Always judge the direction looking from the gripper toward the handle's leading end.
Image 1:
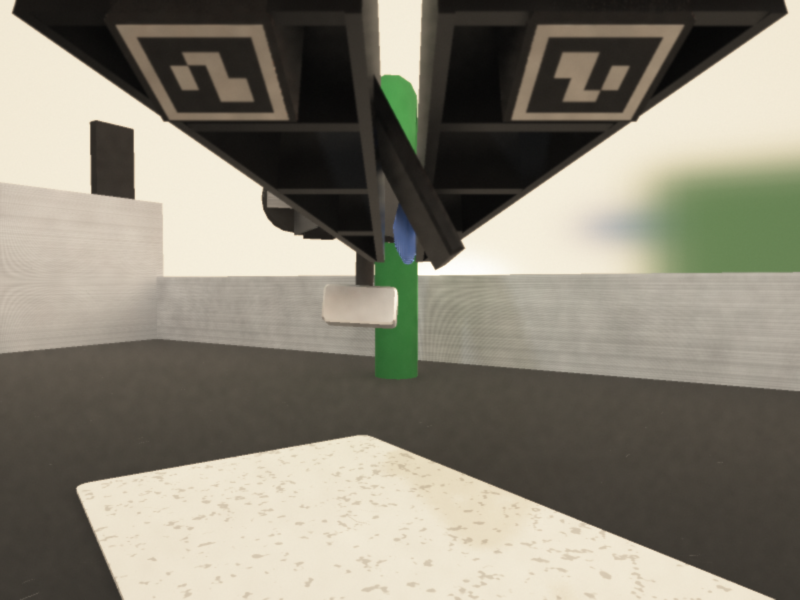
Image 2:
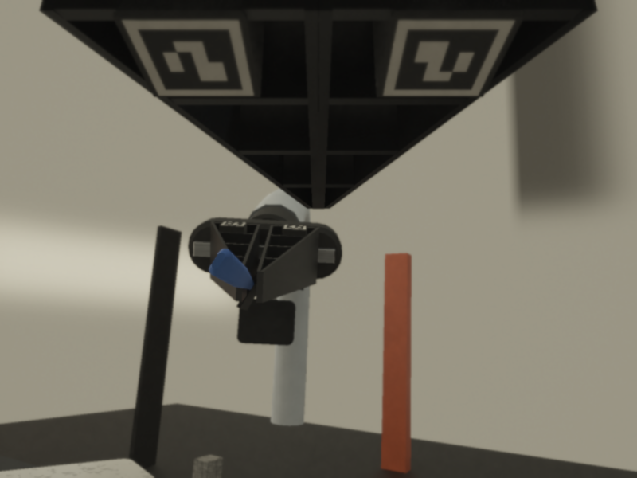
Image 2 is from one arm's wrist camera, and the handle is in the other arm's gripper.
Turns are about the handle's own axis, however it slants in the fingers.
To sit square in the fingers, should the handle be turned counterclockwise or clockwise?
Clockwise
